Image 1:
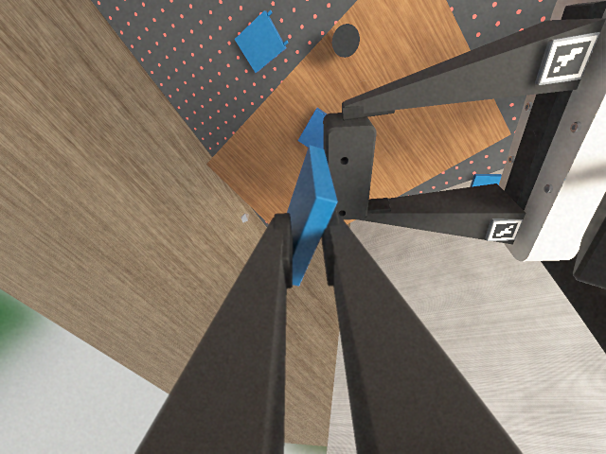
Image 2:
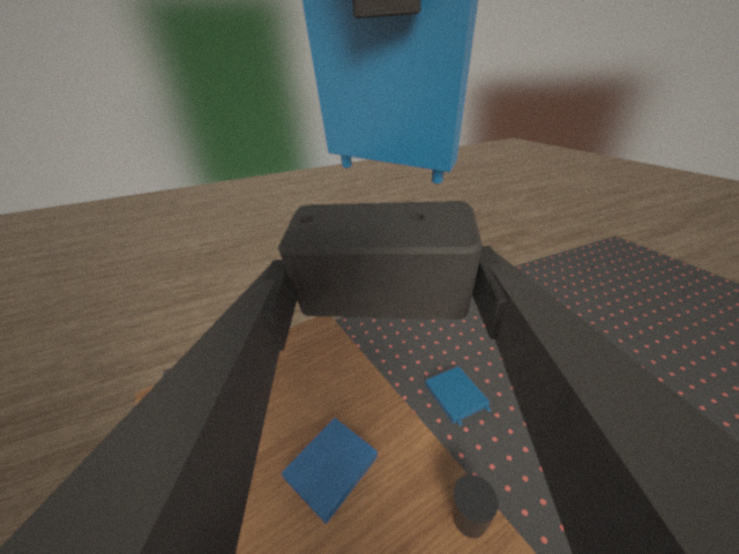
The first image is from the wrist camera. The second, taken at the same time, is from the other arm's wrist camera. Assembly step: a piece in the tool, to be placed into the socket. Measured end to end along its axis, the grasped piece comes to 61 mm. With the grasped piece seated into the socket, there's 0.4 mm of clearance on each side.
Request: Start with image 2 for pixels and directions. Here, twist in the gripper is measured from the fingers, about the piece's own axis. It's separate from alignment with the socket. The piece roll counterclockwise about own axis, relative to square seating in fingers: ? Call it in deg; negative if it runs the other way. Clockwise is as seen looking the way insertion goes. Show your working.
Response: Across its leading end, its midline runs from (342, 165) to (442, 182)
Square in the fingers, that would run from (336, 174) to (444, 172)
So it's rolled about 21° clockwise
Answer: -21
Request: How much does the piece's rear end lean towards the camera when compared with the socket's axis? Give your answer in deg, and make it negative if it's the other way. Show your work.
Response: If it were straight, the piece would be seen about 64° from end-on
It's seen about 62° from end-on
Its rear end leans 64 - 62 = 2° closer to the camera, so its leading end points farther from the camera
Answer: 2
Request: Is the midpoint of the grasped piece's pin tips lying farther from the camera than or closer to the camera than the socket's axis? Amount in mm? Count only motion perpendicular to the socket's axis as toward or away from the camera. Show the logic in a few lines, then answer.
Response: Image 2: leading end at (389, 173), socket at (360, 218)
Image 1: leading end at (302, 180), socket at (343, 188)
Let g be the gap along the axis, d the offset away from image 2's camera, and s the offset to the right in image 2
s ≈ 11.6 mm
In image 2 it looks 15.1 mm out along the axis: 0.84 g + 0.54 d - 0.04 s = 15.1
In image 1 it looks -22.2 mm across the axis (right is positive): -0.99 d + 0.11 s = -22.2
Solving: g = 3.3 mm, d = 23.7 mm
Answer: farther, 23.7 mm
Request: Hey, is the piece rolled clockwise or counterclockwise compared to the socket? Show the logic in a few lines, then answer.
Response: Across its leading end, its midline runs from (342, 165) to (442, 182)
Matched to the socket, that would run from (336, 174) to (444, 172)
So it's rolled about 21° clockwise
Answer: clockwise
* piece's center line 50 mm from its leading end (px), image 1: (305, 230)
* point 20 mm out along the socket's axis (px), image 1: (347, 206)
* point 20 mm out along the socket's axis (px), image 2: (353, 159)
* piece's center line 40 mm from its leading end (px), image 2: (386, 45)
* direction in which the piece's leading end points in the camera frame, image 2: [0.07, 0.69, 0.72]
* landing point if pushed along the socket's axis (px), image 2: (390, 181)
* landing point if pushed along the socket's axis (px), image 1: (302, 178)
